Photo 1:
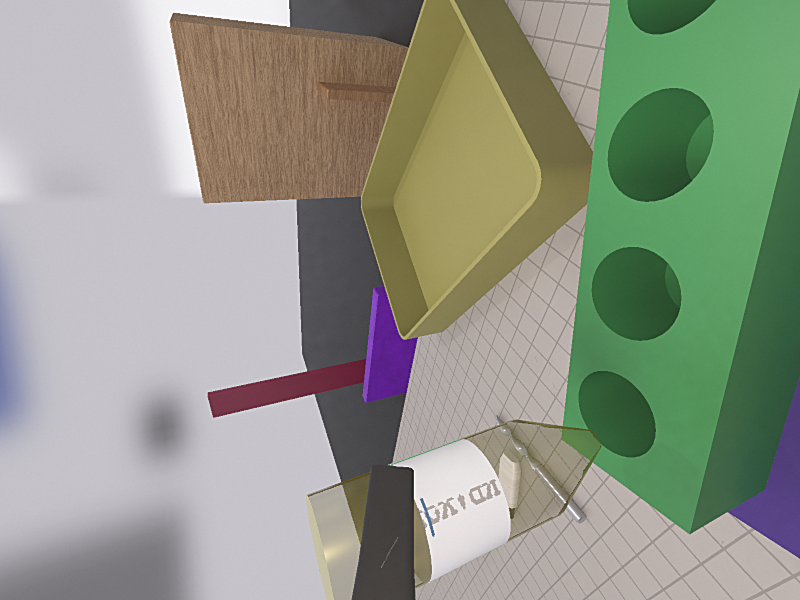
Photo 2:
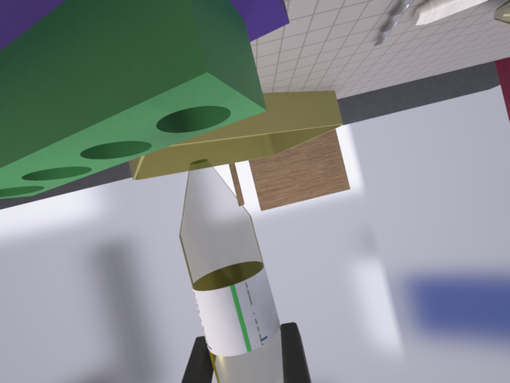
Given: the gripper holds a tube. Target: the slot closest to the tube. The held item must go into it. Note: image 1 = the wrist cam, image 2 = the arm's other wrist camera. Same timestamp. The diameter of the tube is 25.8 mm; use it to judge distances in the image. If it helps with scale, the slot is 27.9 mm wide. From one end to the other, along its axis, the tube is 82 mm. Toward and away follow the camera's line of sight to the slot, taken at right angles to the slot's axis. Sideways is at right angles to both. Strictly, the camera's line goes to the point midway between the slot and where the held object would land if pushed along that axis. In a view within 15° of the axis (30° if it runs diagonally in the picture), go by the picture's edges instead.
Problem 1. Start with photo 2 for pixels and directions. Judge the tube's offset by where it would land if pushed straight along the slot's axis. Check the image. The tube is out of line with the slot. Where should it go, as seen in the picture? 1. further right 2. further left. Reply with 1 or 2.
1
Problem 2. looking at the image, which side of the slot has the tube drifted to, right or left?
left
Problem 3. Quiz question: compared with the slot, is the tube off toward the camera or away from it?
Toward it
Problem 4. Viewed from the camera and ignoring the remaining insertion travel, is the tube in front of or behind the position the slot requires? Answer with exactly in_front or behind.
in_front
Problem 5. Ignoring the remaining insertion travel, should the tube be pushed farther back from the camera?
Yes.
